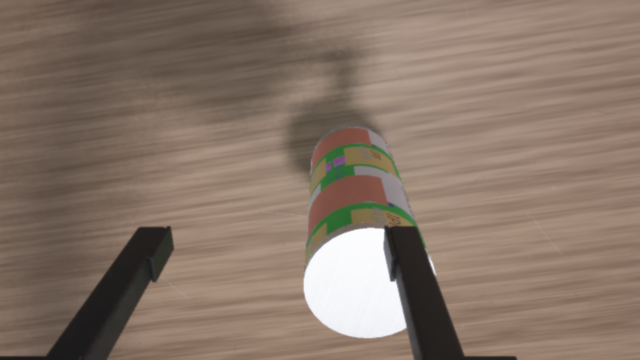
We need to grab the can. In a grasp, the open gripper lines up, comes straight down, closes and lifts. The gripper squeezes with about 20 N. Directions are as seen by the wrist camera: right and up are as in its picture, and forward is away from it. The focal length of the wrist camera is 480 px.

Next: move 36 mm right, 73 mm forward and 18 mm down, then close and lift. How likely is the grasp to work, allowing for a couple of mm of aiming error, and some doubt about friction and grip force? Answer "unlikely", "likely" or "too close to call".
too close to call

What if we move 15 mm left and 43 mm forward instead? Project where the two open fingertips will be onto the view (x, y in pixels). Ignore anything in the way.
(169, 225) and (337, 225)

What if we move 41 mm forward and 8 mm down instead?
(201, 244) and (370, 244)

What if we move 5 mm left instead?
(157, 237) and (367, 236)
